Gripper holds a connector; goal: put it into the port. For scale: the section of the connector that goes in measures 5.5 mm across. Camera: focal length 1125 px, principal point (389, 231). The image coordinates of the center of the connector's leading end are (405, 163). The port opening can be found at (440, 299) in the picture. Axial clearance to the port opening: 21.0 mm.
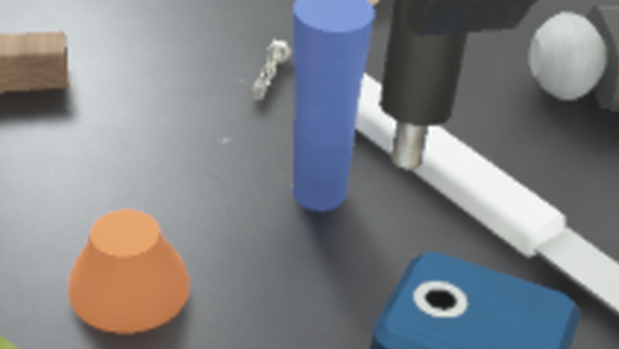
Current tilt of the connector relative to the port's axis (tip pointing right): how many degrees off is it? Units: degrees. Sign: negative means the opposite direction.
0

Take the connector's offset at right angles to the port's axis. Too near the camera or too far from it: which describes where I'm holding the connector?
Too far from it.

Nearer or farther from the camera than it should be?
farther

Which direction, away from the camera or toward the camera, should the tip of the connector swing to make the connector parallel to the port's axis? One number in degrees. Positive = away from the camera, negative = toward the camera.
2

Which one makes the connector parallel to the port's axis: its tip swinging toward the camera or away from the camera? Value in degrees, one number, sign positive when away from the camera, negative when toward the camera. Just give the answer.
2

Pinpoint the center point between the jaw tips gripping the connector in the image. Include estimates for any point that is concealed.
(435, 5)

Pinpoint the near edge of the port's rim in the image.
(439, 310)

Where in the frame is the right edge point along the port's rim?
(457, 302)

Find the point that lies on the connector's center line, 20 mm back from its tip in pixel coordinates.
(423, 58)

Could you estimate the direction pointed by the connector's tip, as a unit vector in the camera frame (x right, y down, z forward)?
[-0.14, 0.81, 0.57]

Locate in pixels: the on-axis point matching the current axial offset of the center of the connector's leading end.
(461, 204)

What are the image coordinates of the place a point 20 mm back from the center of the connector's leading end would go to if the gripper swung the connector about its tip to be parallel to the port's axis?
(424, 61)
